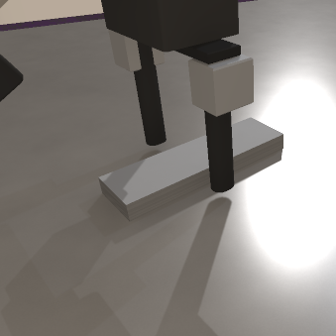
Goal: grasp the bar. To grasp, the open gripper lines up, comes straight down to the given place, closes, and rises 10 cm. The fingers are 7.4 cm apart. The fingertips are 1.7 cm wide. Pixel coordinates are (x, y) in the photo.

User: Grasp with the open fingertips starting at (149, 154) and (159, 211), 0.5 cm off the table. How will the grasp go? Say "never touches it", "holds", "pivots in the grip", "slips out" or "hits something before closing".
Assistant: slips out
